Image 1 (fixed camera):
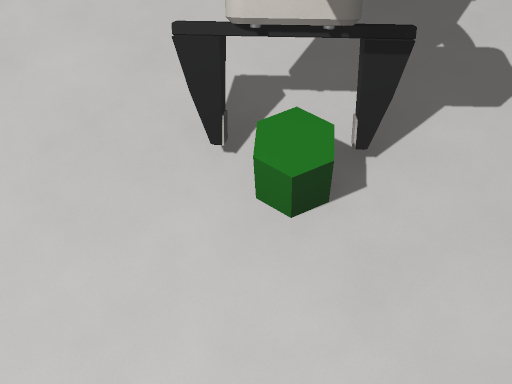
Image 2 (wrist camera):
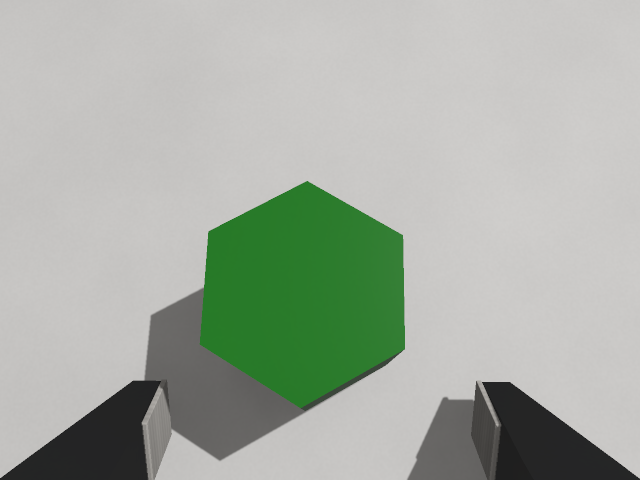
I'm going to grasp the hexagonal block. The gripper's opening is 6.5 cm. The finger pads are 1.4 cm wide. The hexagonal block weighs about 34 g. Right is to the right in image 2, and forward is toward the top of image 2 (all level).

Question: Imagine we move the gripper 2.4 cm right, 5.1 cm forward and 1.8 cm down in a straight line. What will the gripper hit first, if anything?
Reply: The table
